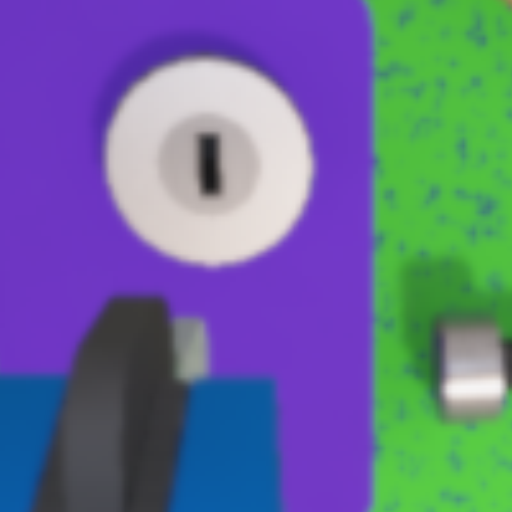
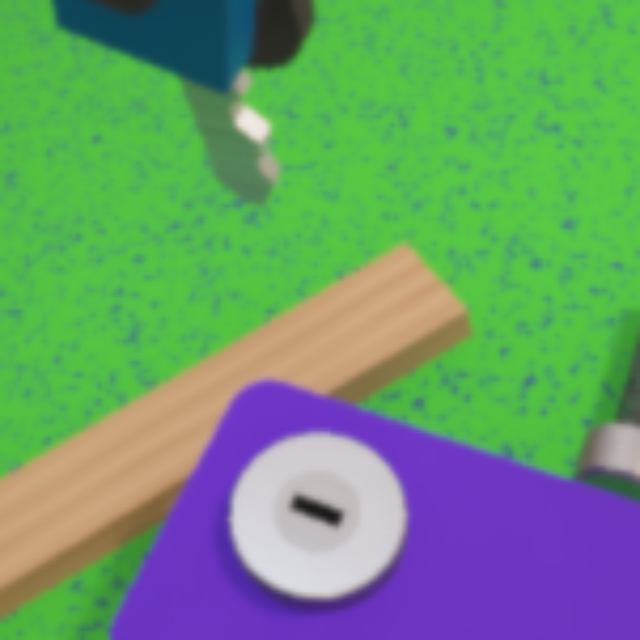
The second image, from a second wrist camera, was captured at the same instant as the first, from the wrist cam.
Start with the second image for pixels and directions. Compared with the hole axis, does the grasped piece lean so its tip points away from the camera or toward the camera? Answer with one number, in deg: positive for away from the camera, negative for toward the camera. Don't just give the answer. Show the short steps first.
If it were straight, the grasped piece would be seen about 42° from end-on
It's seen about 40° from end-on
Its back end leans 42 - 40 = 2° toward the camera, so its tip points away from the camera
Final answer: +2
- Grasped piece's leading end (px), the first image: [194, 351]
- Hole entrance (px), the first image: [209, 165]
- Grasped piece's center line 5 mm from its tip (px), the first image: [188, 367]
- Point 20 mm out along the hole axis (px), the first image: [206, 201]
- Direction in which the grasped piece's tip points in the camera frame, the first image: [-0.03, -0.40, 0.92]
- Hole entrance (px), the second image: [316, 510]
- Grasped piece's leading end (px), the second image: [258, 197]
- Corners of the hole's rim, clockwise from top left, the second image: [295, 492], [346, 511], [338, 529], [287, 509]
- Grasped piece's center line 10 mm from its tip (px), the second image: [238, 141]
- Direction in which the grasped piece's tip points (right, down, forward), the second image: [0.26, 0.66, 0.71]
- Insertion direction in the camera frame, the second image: [0.16, 0.70, 0.69]
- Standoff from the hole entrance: 75.0 mm
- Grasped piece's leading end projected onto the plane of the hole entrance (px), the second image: [318, 511]
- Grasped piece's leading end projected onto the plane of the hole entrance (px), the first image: [209, 167]
